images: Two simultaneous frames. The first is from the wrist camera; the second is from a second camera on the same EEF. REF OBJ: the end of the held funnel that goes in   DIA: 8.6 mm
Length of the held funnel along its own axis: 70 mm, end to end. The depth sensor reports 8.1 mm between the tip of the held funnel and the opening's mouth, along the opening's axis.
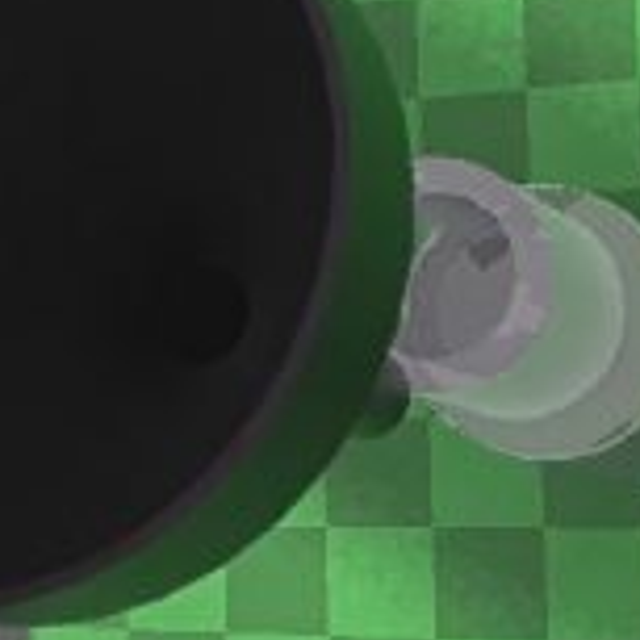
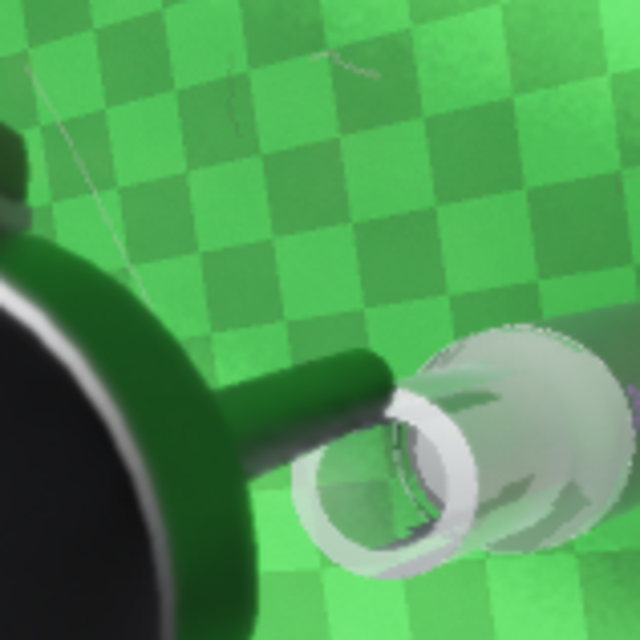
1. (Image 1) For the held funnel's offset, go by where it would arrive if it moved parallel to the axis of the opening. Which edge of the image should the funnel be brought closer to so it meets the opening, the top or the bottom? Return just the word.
top
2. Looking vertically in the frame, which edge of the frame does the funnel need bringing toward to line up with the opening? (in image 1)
The top edge
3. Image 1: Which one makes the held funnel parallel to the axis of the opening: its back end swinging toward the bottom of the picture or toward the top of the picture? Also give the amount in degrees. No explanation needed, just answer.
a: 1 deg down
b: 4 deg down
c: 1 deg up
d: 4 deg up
b
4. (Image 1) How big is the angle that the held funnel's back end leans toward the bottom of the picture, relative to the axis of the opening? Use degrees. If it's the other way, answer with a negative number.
-4
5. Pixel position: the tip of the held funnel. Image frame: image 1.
(364, 394)
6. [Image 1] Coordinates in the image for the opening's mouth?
(430, 274)
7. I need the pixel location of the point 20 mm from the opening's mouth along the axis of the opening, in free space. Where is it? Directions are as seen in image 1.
(349, 239)
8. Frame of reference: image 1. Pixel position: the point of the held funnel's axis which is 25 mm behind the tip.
(250, 338)
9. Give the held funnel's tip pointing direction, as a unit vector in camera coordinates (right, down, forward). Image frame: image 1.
[0.50, 0.24, 0.83]
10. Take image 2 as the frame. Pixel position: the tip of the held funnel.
(359, 386)
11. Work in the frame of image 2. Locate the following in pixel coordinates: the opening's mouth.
(380, 483)
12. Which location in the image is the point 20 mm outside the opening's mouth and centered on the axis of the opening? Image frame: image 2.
(286, 515)
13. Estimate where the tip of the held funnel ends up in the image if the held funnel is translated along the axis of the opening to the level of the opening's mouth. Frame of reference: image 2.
(395, 377)
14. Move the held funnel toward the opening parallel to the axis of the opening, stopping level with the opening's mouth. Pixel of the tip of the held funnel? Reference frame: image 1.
(396, 402)
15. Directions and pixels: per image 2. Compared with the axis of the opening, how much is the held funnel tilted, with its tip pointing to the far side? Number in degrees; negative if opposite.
-1
